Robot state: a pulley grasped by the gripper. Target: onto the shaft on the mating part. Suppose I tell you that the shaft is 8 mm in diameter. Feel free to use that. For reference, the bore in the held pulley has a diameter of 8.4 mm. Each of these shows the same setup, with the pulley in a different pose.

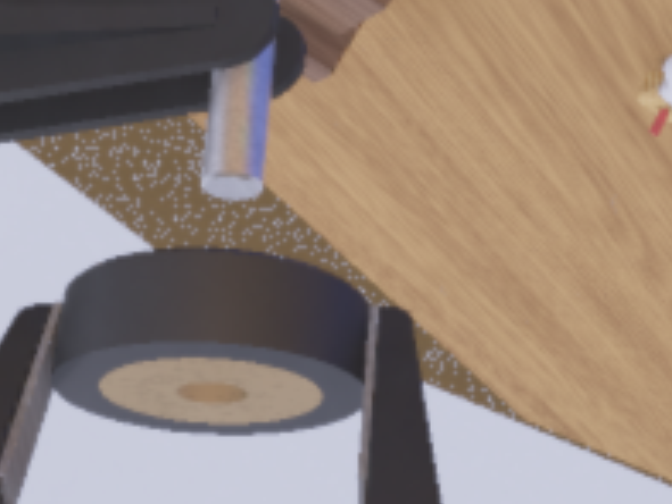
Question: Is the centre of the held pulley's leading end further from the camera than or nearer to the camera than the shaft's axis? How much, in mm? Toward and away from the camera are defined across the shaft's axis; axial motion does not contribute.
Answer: 0.0 mm

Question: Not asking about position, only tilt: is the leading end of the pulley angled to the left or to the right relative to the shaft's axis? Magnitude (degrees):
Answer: 0 degrees

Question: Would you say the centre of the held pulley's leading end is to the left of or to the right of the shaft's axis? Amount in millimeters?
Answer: 0.0 mm

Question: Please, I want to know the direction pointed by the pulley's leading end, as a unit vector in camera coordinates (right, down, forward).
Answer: [0.00, -0.87, 0.49]

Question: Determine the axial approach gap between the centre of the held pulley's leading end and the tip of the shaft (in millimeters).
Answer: 15.4 mm

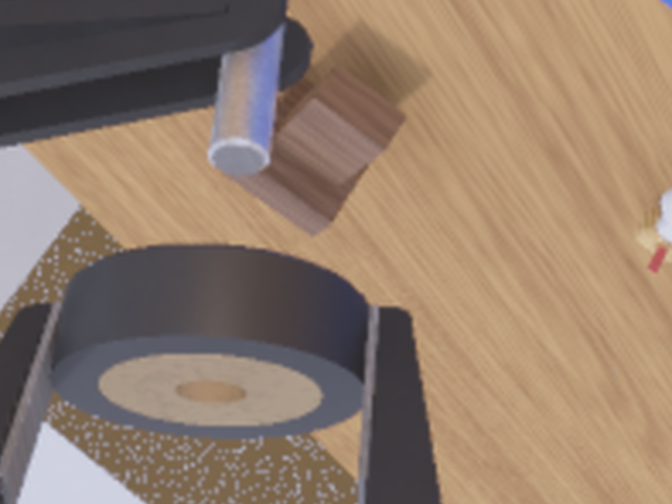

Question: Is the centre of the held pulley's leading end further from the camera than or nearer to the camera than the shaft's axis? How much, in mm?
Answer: Further, 1.5 mm

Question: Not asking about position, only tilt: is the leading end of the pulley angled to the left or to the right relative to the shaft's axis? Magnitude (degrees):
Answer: Left, 1 degree

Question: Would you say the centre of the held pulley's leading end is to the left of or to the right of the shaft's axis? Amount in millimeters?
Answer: Right, 0.2 mm

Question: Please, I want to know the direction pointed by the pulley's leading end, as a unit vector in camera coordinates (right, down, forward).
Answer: [0.00, -0.86, 0.51]

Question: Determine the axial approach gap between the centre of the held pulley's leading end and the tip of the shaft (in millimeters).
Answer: 20.7 mm

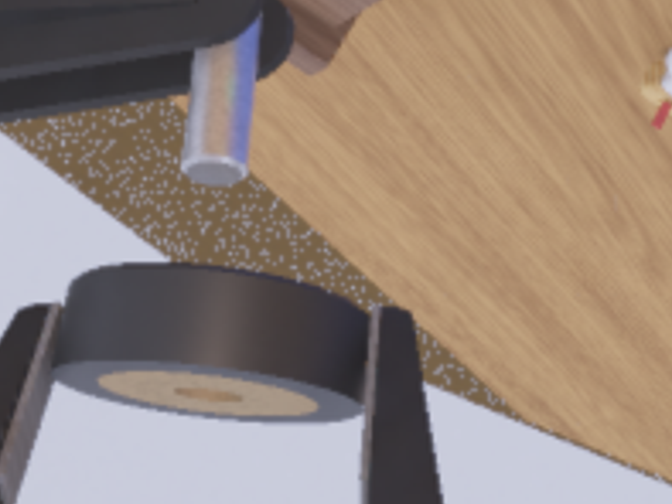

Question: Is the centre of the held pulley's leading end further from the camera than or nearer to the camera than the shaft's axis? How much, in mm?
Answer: Further, 8.9 mm

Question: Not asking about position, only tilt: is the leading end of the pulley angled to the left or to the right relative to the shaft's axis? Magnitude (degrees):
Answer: Right, 4 degrees

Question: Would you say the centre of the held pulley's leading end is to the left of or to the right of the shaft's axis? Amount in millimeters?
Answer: Right, 2.7 mm

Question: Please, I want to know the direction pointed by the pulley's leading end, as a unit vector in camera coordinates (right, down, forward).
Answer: [0.08, -0.92, 0.38]

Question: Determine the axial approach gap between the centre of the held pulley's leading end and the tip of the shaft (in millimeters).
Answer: 13.0 mm

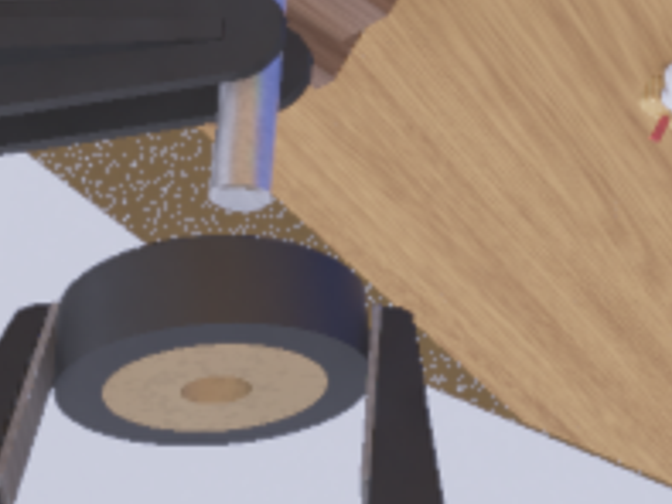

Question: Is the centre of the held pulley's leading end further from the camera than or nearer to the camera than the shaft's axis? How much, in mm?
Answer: Nearer, 2.1 mm

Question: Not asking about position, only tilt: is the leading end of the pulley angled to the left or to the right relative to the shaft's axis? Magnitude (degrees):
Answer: Left, 6 degrees

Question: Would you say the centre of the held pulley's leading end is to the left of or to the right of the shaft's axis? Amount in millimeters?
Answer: Left, 1.8 mm

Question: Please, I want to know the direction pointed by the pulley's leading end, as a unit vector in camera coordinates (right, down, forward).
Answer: [-0.12, -0.83, 0.55]

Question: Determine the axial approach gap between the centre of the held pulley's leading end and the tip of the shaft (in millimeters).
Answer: 15.0 mm

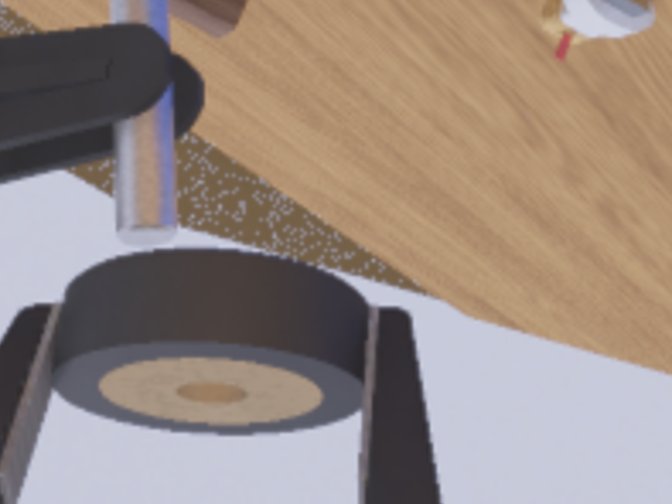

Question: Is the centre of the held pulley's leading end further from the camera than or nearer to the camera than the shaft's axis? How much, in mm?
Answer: Nearer, 9.6 mm

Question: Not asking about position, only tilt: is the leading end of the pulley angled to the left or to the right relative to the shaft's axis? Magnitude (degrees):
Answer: Right, 8 degrees

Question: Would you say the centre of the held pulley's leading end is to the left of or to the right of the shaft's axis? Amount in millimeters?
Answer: Right, 8.8 mm

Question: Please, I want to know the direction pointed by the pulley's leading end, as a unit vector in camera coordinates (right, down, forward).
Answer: [0.00, -0.87, 0.49]

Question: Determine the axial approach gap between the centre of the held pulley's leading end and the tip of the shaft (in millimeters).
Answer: 12.4 mm

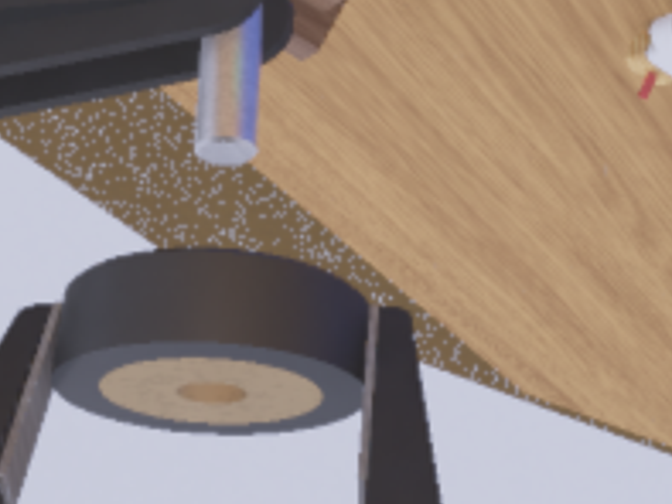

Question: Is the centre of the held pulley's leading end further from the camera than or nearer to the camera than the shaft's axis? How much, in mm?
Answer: Further, 1.5 mm

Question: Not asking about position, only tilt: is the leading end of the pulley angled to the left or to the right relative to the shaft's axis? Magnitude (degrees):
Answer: Right, 2 degrees

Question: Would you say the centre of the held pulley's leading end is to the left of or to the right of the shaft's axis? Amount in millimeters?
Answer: Right, 0.4 mm

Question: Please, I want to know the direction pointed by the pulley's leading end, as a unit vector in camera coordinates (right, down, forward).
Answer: [0.00, -0.87, 0.49]

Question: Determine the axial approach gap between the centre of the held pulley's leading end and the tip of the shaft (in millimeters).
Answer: 19.5 mm

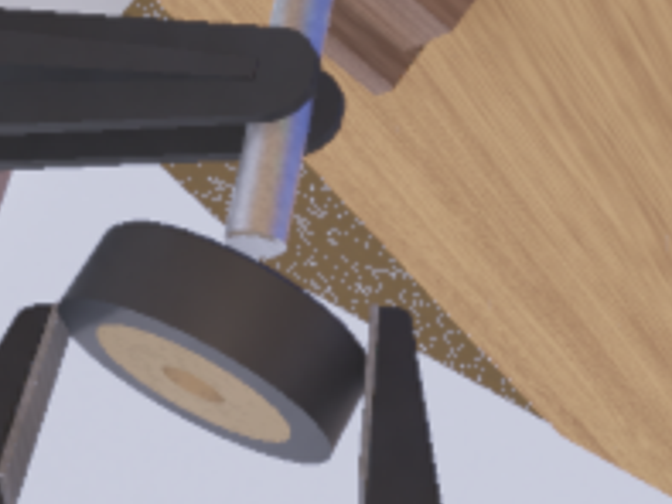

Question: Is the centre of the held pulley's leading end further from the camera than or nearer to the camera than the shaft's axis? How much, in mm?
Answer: Nearer, 1.3 mm

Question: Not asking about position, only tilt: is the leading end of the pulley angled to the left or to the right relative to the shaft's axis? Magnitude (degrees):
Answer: Right, 18 degrees

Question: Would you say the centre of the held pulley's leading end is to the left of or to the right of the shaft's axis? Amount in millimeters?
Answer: Left, 0.2 mm

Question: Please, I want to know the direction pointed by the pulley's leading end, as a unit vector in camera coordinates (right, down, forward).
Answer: [0.41, -0.77, 0.49]

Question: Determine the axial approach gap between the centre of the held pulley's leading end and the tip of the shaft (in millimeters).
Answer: 8.3 mm

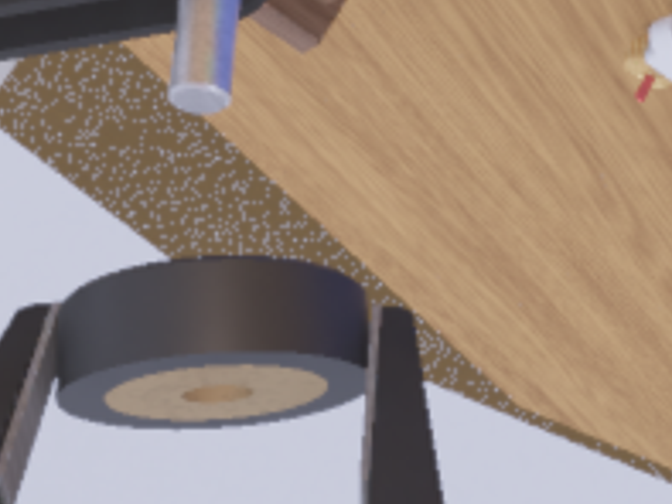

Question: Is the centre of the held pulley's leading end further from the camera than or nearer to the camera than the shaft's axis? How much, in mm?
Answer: Further, 2.9 mm

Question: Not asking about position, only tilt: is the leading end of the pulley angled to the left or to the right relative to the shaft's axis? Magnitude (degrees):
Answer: Left, 7 degrees

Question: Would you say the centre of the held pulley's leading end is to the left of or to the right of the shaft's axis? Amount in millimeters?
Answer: Right, 4.7 mm

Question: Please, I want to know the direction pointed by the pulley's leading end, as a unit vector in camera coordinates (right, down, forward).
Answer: [-0.10, -0.90, 0.42]

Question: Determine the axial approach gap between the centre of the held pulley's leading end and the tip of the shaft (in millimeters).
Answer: 26.0 mm
